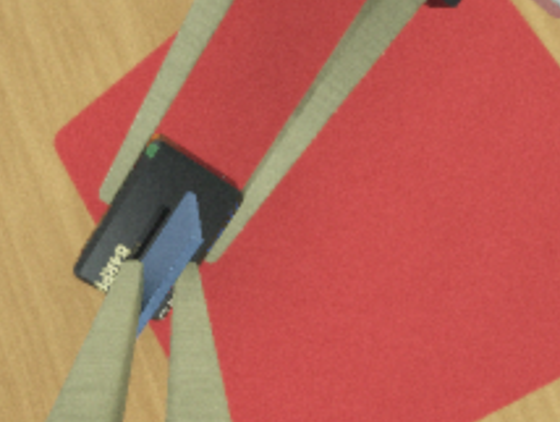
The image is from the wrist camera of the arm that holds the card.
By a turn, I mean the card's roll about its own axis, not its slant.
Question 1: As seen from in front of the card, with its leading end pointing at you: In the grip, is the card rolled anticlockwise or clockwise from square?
Anticlockwise

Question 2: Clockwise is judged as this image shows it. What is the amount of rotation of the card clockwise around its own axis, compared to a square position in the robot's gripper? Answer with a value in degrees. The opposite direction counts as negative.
32

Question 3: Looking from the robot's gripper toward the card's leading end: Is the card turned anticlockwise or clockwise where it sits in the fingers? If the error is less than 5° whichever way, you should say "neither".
Clockwise
